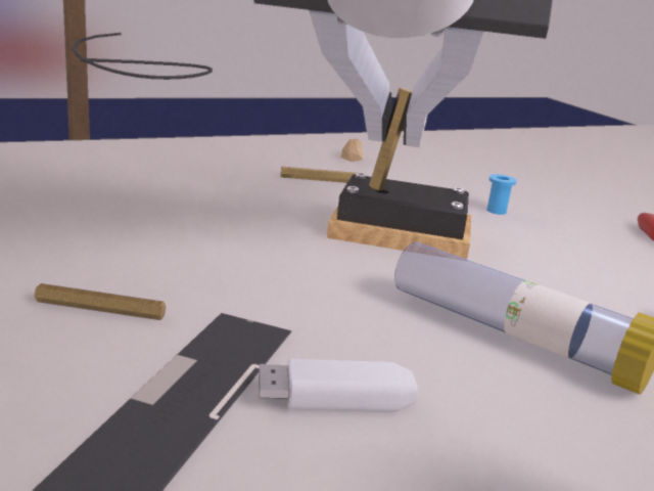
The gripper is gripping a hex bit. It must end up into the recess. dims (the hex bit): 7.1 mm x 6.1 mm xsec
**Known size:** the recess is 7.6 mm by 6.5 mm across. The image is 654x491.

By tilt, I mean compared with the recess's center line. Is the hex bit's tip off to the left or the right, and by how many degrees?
The left, 9.7°

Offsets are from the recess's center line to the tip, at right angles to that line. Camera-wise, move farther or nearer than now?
Farther

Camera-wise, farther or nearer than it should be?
Nearer

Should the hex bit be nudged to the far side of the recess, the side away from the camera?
Yes

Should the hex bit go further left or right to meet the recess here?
right

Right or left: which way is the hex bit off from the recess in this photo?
It's off to the left.

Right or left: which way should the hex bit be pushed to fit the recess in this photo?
It should be pushed to the right.
